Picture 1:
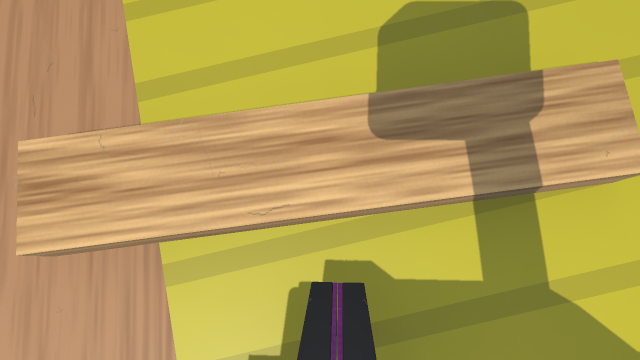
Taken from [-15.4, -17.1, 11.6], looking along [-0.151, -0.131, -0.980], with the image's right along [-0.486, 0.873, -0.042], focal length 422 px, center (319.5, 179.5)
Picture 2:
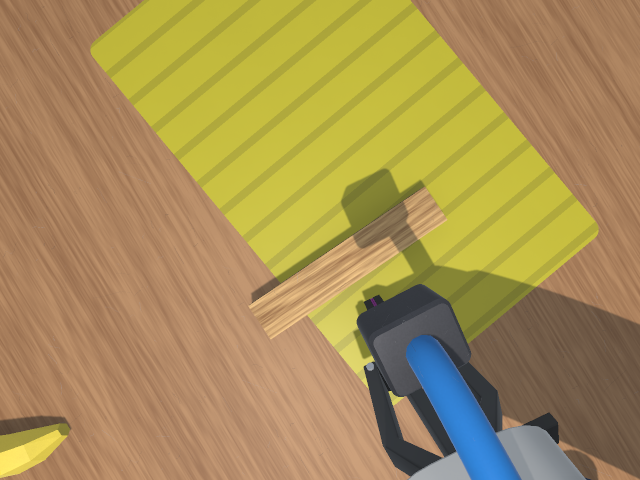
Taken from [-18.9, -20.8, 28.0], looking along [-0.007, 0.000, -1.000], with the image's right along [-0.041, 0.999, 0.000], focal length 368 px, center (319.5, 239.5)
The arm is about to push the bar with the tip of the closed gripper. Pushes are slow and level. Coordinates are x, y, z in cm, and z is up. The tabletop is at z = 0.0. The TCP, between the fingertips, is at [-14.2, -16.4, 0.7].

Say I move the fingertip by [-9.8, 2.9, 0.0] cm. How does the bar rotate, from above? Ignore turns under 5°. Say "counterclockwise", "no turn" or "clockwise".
counterclockwise
